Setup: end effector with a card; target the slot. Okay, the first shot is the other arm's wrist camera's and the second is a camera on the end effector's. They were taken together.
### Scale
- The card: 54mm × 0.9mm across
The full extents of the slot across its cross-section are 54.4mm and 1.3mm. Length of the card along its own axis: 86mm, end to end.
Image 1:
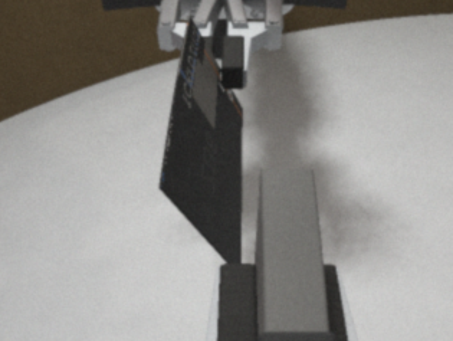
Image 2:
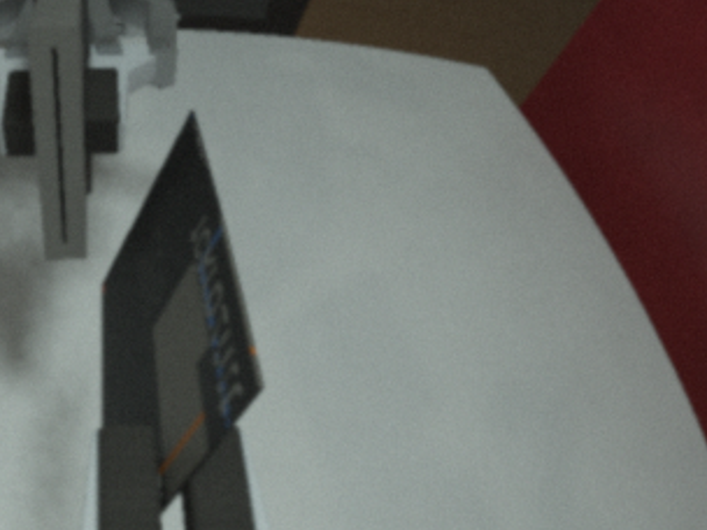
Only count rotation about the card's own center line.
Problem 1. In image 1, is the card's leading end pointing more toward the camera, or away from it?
Toward
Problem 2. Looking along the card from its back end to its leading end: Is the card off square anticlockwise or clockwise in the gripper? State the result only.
Clockwise
